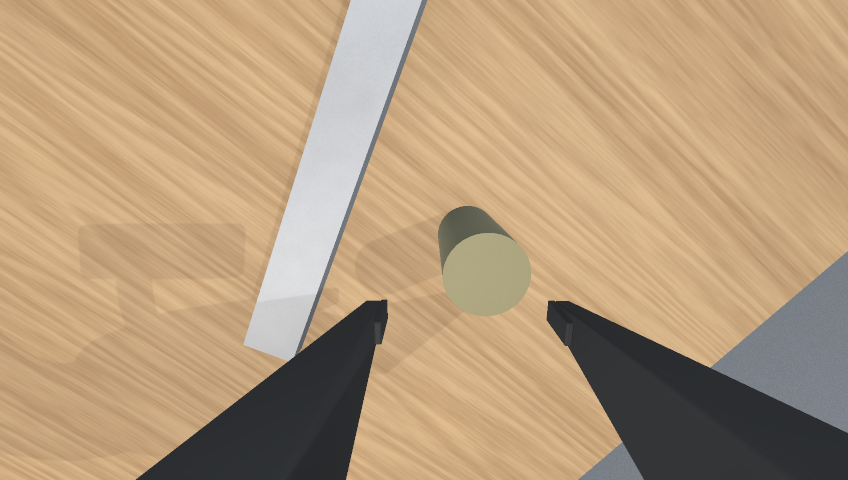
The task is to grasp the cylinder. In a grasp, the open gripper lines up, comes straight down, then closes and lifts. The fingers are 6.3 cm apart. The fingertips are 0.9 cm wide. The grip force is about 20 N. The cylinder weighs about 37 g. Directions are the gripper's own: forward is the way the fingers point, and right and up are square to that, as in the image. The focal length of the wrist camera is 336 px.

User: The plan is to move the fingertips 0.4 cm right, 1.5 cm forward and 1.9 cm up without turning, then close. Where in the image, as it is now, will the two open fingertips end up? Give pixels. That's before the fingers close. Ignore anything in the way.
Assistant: (400, 252) and (548, 253)

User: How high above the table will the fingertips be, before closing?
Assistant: 3.0 cm

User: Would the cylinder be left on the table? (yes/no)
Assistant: no

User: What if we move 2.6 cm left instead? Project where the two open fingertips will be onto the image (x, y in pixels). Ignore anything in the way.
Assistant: (322, 308) and (481, 309)

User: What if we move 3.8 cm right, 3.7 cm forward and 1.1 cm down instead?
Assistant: (470, 296) and (594, 297)
